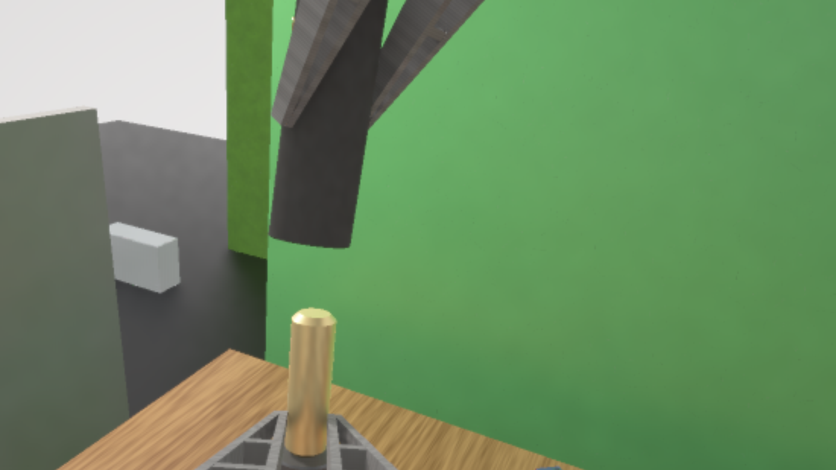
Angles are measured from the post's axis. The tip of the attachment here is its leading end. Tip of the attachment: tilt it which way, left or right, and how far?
4.2° to the right

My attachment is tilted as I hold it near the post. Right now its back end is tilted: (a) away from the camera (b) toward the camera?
a

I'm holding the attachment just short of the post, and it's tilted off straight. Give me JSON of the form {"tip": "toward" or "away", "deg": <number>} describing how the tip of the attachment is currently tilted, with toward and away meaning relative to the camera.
{"tip": "toward", "deg": 4.4}

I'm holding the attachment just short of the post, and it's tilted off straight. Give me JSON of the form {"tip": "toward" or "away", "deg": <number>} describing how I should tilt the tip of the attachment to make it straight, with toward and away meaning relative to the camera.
{"tip": "away", "deg": 4.4}

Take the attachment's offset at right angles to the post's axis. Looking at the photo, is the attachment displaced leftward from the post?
Yes

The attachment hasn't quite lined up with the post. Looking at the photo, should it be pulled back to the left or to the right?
It should be pulled back to the right.

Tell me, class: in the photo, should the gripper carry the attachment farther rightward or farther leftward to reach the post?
It should carry it farther rightward.
